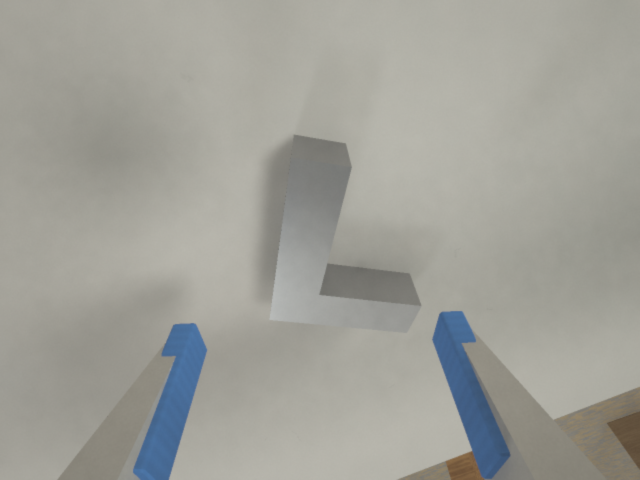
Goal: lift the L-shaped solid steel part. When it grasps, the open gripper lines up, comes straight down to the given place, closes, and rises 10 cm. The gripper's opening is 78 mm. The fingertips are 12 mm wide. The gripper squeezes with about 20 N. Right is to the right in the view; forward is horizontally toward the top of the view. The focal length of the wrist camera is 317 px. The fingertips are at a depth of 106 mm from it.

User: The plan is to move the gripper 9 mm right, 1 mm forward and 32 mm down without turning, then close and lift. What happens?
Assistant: It's held firmly, and lifts cleanly.

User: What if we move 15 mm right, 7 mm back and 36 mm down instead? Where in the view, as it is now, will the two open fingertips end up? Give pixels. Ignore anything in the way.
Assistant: (263, 276) and (440, 268)

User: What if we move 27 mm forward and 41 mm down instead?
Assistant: (216, 204) and (416, 194)

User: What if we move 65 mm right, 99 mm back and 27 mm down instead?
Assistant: (361, 399) and (493, 393)

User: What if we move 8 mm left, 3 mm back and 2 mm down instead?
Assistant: (181, 338) and (408, 327)
